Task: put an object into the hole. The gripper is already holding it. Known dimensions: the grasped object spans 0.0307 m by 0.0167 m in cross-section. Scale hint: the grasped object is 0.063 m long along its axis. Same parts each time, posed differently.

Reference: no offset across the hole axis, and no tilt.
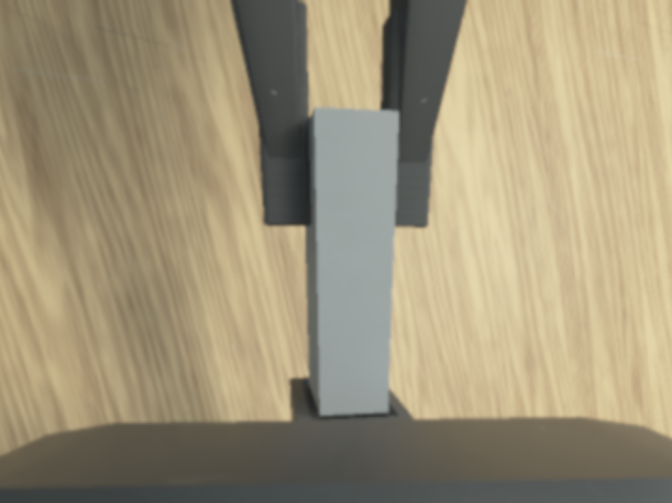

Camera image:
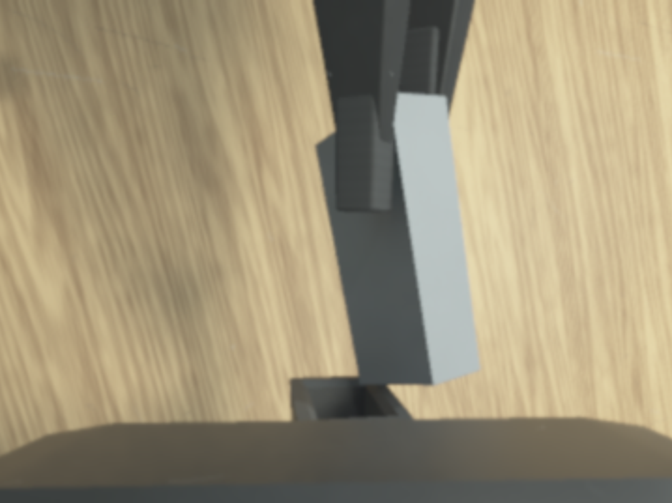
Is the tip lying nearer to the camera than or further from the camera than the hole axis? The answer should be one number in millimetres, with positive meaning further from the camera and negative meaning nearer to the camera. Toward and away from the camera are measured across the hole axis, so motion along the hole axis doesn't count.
5.1
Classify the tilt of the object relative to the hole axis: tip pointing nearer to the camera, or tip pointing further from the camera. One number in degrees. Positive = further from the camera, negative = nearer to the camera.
-6.8
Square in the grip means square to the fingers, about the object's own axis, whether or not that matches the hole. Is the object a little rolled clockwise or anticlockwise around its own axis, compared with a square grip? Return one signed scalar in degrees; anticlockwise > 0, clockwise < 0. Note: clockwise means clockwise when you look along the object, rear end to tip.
-27.7
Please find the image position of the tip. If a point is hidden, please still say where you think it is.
(416, 377)

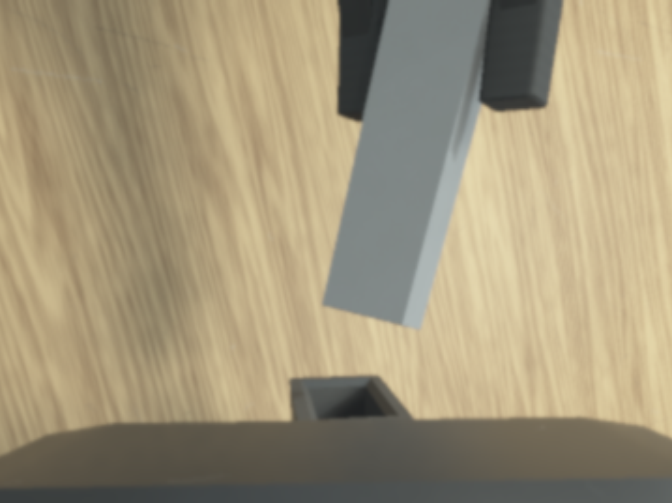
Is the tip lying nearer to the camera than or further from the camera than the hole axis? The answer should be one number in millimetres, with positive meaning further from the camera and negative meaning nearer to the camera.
-15.4
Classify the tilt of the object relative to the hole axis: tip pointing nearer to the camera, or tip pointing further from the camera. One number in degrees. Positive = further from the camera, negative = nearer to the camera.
-8.4
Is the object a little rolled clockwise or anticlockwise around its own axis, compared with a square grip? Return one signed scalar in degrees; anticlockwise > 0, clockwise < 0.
19.4
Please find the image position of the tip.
(376, 319)

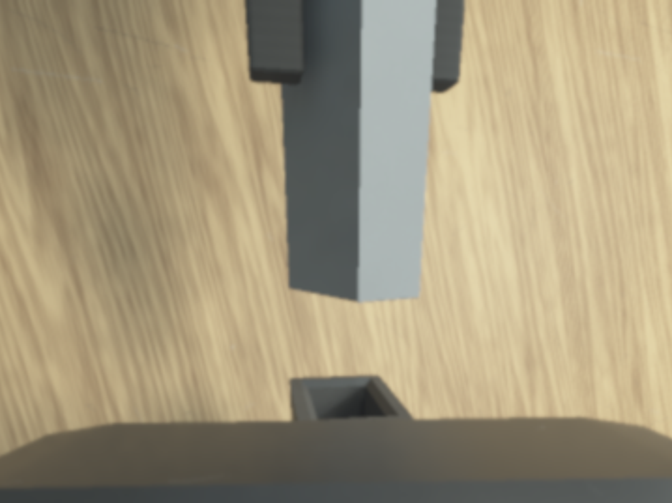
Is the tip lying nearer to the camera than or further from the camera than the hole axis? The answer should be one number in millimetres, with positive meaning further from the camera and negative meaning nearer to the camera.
-5.6
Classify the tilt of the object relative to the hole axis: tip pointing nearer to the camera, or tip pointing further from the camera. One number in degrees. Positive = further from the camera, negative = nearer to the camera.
0.0
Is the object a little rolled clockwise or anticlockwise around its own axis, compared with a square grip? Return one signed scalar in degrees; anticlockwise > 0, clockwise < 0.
25.0
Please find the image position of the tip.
(350, 293)

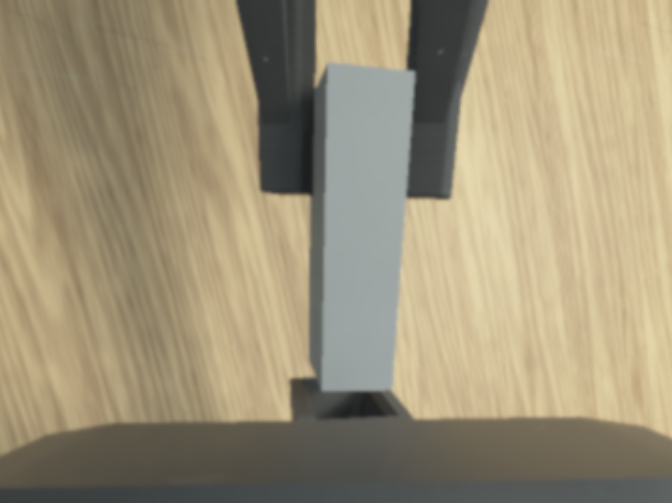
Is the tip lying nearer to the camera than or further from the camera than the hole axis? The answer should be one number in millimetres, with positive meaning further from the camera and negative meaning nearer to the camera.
-2.3
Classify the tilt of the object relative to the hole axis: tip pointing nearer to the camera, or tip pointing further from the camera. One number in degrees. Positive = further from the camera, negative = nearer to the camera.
-0.3
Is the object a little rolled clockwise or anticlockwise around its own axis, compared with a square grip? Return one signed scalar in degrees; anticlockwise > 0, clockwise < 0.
27.5
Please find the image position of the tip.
(346, 374)

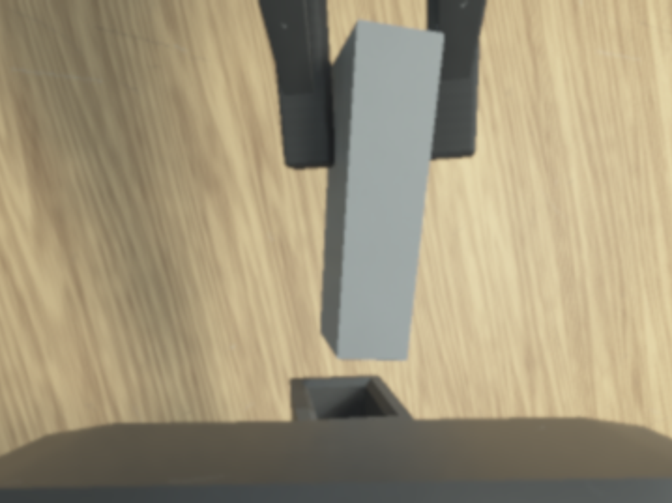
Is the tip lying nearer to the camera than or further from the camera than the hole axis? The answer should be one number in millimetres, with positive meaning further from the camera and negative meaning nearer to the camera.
0.0
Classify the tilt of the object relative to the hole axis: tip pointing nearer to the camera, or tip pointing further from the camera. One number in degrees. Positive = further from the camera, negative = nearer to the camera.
0.0
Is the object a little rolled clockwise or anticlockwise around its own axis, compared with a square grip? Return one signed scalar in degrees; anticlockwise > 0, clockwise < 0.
20.5
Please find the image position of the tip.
(359, 346)

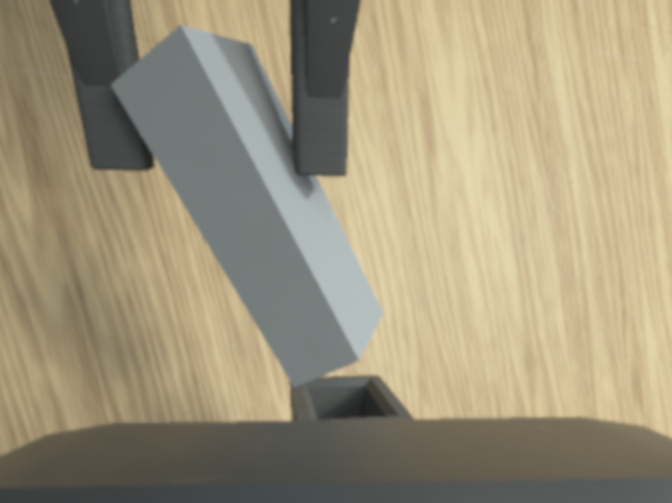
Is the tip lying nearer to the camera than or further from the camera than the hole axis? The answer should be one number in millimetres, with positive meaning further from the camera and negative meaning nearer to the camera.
-9.9
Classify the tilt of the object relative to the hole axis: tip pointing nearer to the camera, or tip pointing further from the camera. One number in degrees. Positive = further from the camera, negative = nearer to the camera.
3.3
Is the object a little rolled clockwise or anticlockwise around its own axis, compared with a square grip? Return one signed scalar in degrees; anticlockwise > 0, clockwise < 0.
-24.7
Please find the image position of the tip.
(342, 348)

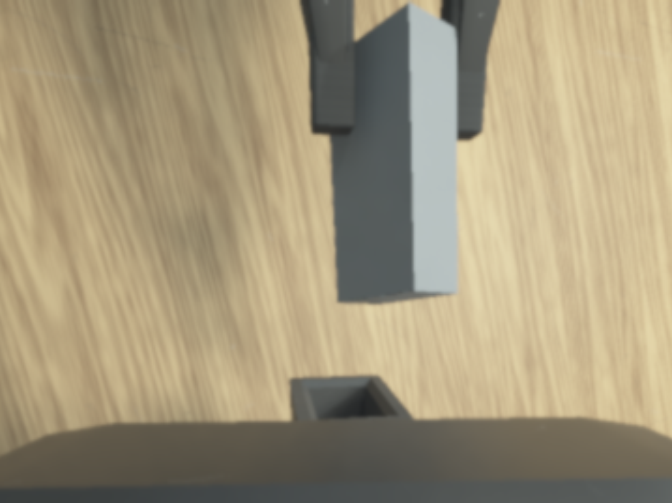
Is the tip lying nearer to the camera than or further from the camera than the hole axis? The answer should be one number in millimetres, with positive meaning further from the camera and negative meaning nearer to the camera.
16.2
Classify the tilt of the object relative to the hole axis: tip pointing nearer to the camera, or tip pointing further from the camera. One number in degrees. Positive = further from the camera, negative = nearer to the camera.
-12.4
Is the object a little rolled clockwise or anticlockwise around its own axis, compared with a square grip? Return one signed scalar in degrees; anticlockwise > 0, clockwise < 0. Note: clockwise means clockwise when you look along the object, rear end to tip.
30.9
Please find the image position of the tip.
(394, 298)
